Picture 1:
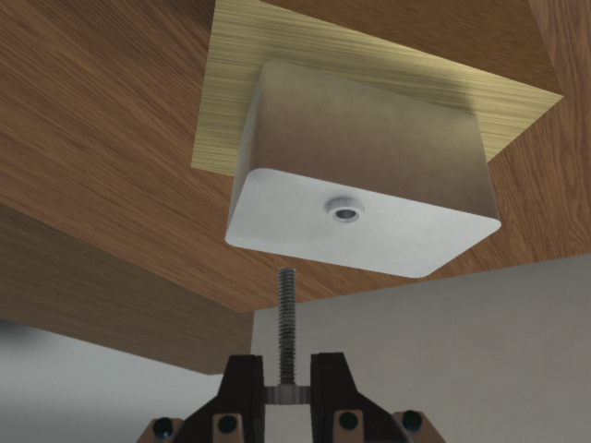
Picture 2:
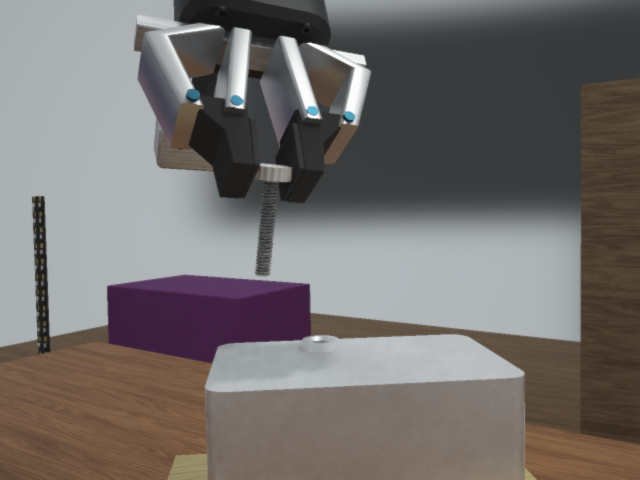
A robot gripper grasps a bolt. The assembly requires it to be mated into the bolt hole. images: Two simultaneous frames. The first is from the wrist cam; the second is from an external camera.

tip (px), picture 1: (286, 268)

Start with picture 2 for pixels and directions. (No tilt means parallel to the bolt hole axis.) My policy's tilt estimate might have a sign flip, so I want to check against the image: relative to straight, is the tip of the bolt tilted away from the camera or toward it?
The tip is tilted away from the camera.

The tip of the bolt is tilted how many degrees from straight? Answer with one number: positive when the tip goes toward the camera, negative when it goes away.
-8.2°

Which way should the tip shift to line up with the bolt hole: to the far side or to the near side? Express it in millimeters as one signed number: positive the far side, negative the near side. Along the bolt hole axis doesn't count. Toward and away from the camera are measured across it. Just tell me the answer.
1
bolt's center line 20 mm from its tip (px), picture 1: (287, 332)

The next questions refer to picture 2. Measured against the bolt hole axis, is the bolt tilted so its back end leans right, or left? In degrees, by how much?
6.5° right

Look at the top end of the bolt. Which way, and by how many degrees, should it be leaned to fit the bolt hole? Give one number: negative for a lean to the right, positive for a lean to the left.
+6.5°
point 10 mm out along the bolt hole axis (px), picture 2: (320, 312)
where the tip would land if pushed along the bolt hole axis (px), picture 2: (263, 341)
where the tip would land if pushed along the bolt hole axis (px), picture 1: (290, 204)
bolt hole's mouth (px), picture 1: (345, 216)
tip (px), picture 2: (262, 275)
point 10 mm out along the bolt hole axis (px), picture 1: (345, 240)
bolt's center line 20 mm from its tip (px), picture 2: (267, 221)
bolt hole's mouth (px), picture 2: (320, 339)

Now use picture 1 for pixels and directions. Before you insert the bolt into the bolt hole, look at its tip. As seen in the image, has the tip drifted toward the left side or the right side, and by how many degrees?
The left side, 3.0 degrees

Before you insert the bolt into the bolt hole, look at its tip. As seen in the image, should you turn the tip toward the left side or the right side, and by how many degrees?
The right side, 3.0 degrees
